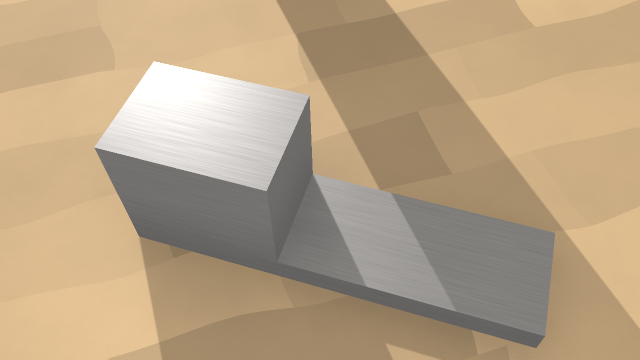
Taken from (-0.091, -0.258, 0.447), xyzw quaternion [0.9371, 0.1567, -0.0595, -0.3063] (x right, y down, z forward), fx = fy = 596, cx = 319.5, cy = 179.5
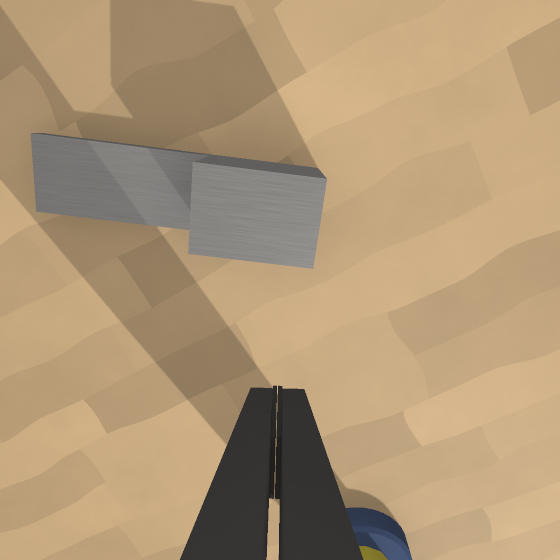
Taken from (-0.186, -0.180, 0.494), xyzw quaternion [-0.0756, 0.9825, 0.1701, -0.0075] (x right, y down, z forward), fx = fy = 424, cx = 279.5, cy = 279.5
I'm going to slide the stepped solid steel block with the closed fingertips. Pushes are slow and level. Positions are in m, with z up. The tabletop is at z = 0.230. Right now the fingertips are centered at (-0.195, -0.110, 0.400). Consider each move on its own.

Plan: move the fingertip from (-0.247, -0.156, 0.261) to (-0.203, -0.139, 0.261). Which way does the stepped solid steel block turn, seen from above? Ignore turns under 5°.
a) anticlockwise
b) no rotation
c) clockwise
b

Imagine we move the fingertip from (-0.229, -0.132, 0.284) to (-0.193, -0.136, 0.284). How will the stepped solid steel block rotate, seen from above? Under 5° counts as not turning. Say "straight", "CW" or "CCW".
straight

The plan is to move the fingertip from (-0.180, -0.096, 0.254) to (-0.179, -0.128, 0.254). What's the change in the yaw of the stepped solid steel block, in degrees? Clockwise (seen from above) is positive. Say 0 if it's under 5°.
-13

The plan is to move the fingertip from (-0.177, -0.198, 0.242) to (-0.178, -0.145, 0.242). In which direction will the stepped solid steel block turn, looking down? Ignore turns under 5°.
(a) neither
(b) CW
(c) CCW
b

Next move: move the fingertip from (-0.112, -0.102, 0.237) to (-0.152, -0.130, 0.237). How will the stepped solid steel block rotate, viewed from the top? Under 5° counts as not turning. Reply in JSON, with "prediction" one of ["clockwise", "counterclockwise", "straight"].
{"prediction": "clockwise"}

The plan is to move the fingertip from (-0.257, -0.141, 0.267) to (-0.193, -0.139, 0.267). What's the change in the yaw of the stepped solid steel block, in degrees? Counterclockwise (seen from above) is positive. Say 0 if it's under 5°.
0
